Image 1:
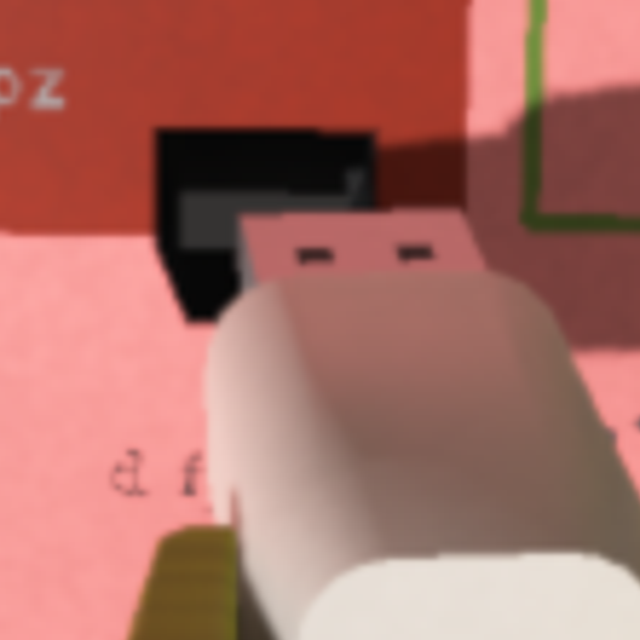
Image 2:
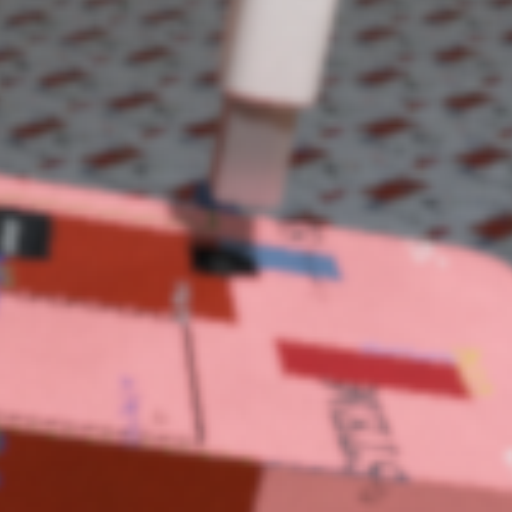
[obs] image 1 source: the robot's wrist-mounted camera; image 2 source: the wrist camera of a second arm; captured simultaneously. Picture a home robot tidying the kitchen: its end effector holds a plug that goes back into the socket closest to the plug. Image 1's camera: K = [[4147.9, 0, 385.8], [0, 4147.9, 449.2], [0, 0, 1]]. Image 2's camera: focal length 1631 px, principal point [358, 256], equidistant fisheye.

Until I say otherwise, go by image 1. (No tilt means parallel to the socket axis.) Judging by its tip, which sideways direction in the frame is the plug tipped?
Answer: Left
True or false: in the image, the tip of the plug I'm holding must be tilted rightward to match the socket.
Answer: True
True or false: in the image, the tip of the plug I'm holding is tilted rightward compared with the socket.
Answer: False
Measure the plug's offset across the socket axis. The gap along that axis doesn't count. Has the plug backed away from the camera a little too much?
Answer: Yes
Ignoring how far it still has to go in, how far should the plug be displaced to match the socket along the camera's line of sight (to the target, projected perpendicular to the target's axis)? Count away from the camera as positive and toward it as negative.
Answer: -1 mm
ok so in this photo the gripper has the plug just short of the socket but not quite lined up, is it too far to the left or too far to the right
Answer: too far to the right
